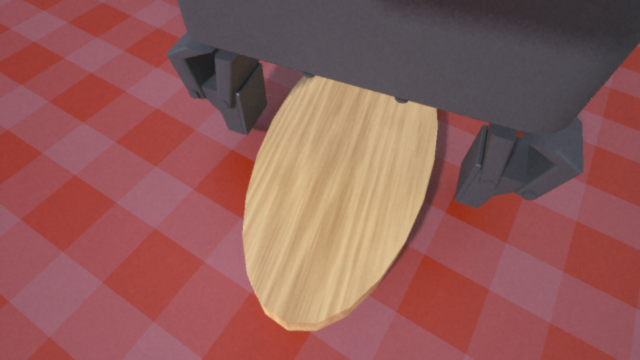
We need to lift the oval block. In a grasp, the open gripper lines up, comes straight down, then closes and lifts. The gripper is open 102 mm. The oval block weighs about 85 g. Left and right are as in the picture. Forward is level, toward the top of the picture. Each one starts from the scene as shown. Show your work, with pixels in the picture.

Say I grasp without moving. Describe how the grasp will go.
Open fingertips: (258, 119) and (457, 181)
Their height above the table: 9 mm
Way in: clear.
The fingers overlap it by 4 mm from their tips.
Width at the pads: 80 mm
Once gripped, the pads press on it head-on.
Weight: about 85 g
Center of mass: (349, 148), 2 mm horizontally from the middle of where it's gripped
The pads can hold that.
Answer: It's held firmly, and lifts cleanly.

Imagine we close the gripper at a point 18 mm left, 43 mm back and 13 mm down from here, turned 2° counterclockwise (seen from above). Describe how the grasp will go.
Open fingertips: (213, 209) and (428, 277)
Their height above the table: -4 mm
Way in: a finger hits the table at (221, 186).
Answer: A finger hits the table on the way in.
